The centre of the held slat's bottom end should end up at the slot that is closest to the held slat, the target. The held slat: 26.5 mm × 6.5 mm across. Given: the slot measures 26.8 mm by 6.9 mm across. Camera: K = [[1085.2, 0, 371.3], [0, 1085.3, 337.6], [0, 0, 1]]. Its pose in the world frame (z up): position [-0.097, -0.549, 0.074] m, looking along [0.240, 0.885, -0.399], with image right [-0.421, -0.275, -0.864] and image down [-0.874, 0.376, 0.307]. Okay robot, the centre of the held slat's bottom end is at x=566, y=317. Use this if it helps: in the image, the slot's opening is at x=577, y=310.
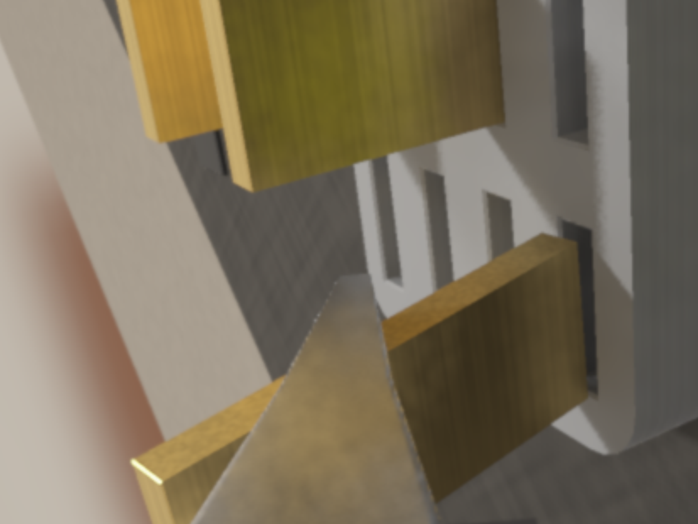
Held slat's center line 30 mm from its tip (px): x=420, y=408
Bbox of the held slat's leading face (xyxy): [542, 231, 589, 398]
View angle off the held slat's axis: 50°
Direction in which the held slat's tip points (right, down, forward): [0.75, -0.42, 0.51]
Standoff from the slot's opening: 1.6 mm
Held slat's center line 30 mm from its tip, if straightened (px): x=394, y=382
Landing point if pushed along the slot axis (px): x=574, y=313

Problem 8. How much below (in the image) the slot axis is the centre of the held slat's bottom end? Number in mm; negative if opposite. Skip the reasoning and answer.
0.3

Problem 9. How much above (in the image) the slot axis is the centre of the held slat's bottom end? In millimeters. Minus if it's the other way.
-0.3

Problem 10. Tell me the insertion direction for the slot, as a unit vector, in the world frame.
[0.00, 0.00, -1.00]

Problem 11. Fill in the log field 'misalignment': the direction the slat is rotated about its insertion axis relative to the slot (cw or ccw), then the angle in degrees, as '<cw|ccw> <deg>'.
cw 2

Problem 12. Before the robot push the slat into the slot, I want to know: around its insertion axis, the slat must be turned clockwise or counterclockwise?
Counterclockwise

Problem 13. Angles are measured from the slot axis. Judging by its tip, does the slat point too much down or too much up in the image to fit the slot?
up

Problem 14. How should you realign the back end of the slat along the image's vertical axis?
Tilt it up

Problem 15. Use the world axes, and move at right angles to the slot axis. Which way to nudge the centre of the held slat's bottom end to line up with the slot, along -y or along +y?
-y

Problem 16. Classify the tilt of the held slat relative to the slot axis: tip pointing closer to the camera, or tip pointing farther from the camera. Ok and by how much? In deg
Farther, 7°

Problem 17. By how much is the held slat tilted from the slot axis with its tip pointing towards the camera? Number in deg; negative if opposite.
-7
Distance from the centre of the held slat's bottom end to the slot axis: 1.2 mm
